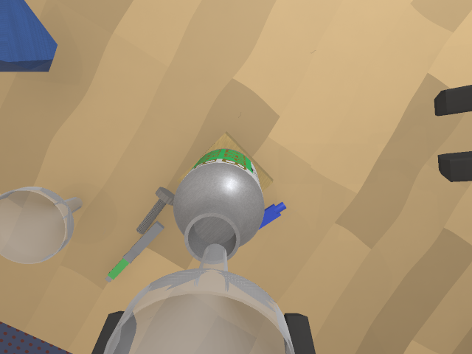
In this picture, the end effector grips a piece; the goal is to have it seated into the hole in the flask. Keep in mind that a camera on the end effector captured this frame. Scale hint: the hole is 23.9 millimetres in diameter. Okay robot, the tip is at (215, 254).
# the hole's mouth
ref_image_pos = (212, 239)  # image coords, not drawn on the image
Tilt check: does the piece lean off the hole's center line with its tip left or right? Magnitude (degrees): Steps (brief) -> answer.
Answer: Tip at (215, 254)
50 mm back along its center line: (205, 330)
If it were straight, that would be at (201, 334)
The difference has a component of 3.7 px right
At about 3.18 px/mm, that's 3.7 / 3.18 = 1.2 mm
Its rear end leans asin(1.2 / 50) = 1° that way, so its tip points left
Answer: 1 deg left
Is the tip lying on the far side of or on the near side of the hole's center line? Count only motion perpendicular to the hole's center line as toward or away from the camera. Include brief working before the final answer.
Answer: Tip at (215, 254), hole at (212, 239)
Gap along the axis ≈ 2.6 mm
Pushed straight in, it lands at (215, 251)
Its miss has a component of 11.6 px to the far side
Scale that way ≈ 1.84 px/mm
Offset = 11.6 / 1.84 = 6.3 mm
Answer: far side
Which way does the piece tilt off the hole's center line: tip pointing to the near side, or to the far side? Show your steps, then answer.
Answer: If it were straight, the piece would be seen about 29° from end-on
It's seen about 28° from end-on
Its rear end leans 29 - 28 = 1° to the near side, so its tip points to the far side
Answer: far side
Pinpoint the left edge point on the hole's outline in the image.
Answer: (188, 234)
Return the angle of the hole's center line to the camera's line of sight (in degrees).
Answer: 27
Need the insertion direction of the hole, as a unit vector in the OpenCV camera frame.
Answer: [0.02, -0.23, 0.97]
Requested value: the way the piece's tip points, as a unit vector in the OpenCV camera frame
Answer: [-0.01, -0.21, 0.98]
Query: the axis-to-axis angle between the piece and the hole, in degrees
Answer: 2
